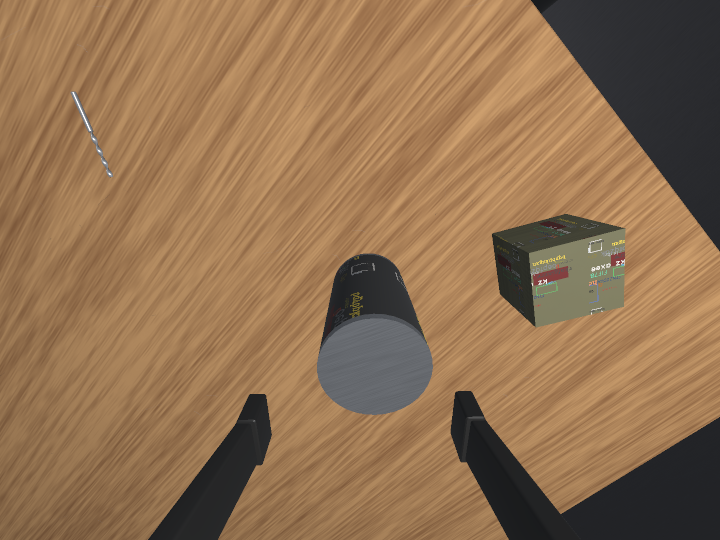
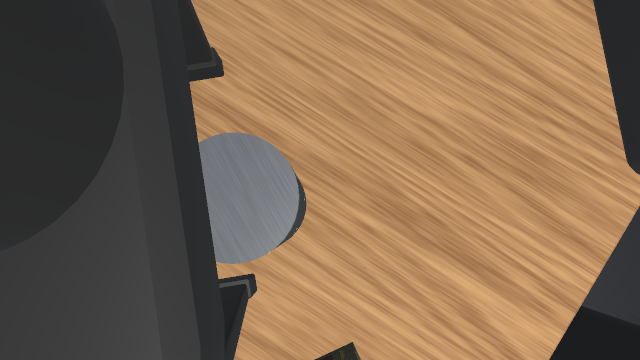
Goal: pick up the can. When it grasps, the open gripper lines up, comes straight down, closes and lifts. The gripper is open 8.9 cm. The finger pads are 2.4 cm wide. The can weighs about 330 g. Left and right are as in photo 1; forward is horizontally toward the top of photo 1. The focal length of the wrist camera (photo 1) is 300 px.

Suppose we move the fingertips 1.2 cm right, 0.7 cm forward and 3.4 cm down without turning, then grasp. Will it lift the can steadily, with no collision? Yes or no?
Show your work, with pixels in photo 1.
Open fingertips: (304, 360) and (456, 358)
Their height above the table: 11.6 cm
Way in: clear.
The fingers overlap it by 0.6 cm from their tips.
Width at the pads: 6.5 cm
Once gripped, the pads press on it head-on.
Weight: about 330 g
Center of mass: (370, 317), 0.2 cm horizontally from the middle of where it's gripped
The pads can hold that.
Answer: Yes

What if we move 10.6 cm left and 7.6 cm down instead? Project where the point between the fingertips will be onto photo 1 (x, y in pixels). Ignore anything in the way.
(213, 332)

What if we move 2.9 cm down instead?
(360, 374)

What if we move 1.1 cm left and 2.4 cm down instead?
(341, 380)

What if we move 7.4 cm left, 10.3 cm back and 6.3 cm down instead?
(267, 452)
